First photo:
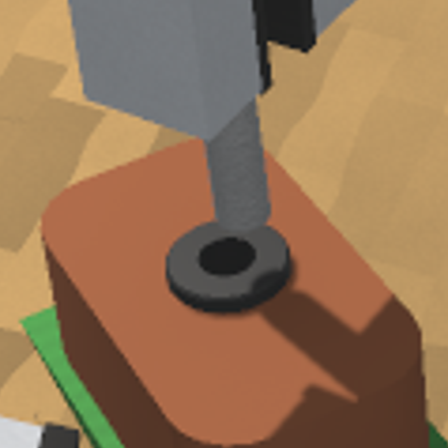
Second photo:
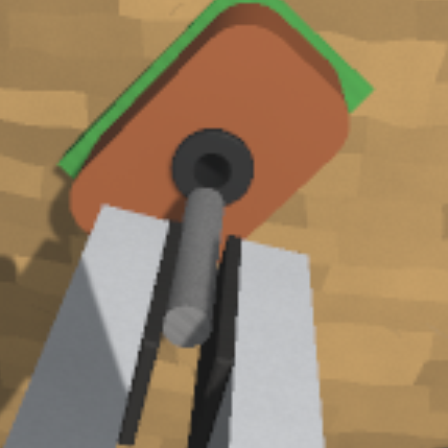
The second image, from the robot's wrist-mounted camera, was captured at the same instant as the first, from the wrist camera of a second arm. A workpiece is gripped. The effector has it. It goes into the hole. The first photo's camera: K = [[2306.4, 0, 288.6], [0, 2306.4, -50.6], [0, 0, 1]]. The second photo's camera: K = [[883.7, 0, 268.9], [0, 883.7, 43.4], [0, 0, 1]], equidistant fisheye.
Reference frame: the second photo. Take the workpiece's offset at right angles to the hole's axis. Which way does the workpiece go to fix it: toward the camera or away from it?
Toward the camera, 3.5 mm.
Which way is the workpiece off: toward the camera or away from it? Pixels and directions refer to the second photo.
Away from the camera, 3.5 mm.
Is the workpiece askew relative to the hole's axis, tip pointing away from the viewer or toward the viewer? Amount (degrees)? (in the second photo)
away, 1°
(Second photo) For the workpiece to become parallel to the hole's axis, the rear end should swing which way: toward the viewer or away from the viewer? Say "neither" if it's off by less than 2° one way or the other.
neither
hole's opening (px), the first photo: (227, 256)
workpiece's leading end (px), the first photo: (243, 213)
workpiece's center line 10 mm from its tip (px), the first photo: (234, 150)
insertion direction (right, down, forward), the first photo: [0.09, 0.84, 0.54]
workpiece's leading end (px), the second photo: (205, 204)
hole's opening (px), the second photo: (212, 171)
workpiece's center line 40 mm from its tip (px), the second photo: (188, 314)
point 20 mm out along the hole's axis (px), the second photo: (205, 214)
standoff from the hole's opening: 8.4 mm
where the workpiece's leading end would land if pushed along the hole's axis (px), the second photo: (208, 187)
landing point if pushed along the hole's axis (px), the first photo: (249, 265)
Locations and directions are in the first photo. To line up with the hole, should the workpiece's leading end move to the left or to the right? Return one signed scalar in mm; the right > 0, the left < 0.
-2.7
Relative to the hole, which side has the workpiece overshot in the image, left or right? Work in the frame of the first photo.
Right
